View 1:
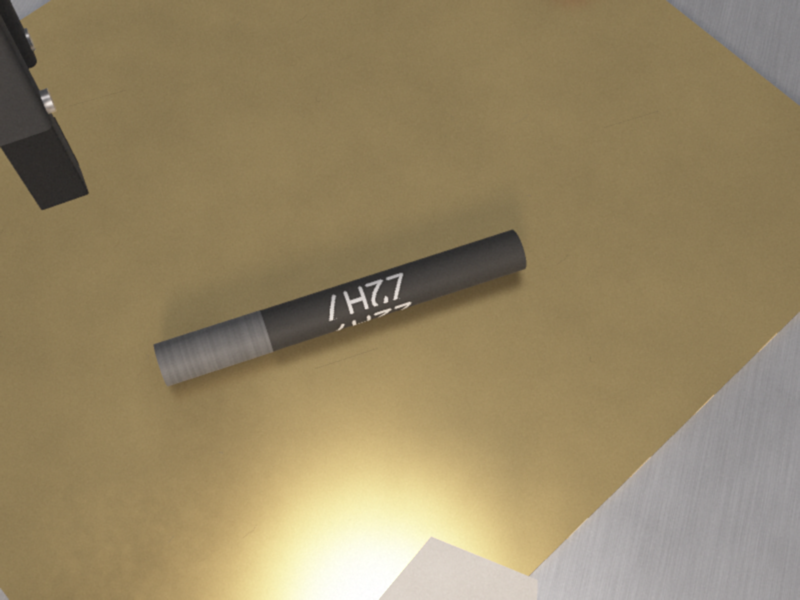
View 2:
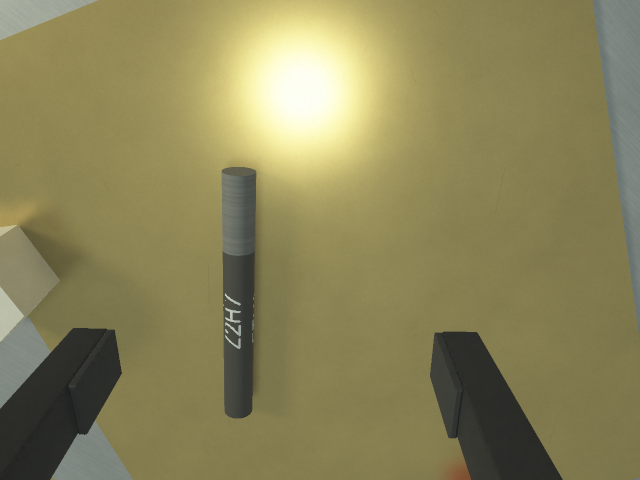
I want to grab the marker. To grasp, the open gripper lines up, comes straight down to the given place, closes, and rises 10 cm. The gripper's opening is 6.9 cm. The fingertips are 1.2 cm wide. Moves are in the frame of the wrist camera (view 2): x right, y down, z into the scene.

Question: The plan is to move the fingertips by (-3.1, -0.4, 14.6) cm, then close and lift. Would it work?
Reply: No.

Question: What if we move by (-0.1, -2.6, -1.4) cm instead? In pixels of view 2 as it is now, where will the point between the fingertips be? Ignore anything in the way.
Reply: (266, 234)

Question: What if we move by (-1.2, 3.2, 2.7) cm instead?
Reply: (240, 447)

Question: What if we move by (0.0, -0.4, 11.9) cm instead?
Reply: (297, 287)

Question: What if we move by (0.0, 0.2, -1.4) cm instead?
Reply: (269, 379)
